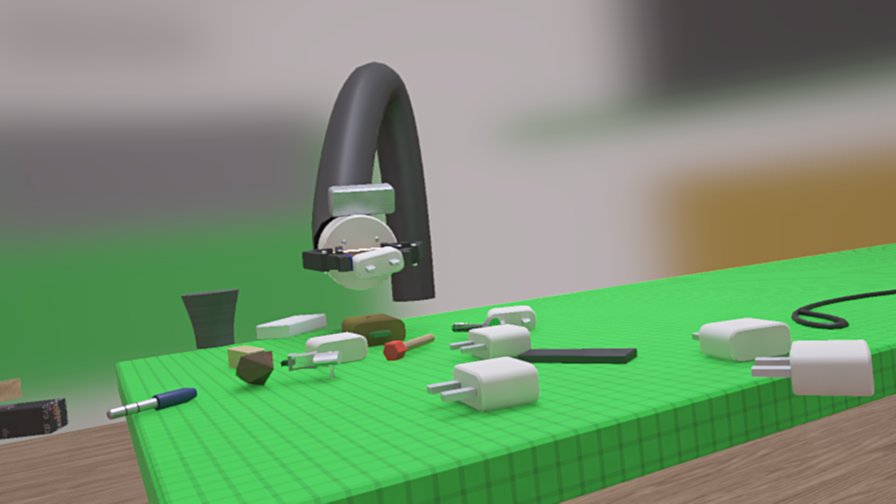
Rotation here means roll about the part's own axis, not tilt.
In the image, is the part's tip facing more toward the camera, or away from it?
toward
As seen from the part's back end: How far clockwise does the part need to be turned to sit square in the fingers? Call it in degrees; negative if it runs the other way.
-10
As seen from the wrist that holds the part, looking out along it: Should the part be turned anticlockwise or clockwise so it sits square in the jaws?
anticlockwise
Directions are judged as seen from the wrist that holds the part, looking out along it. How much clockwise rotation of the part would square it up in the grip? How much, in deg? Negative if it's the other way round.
-10
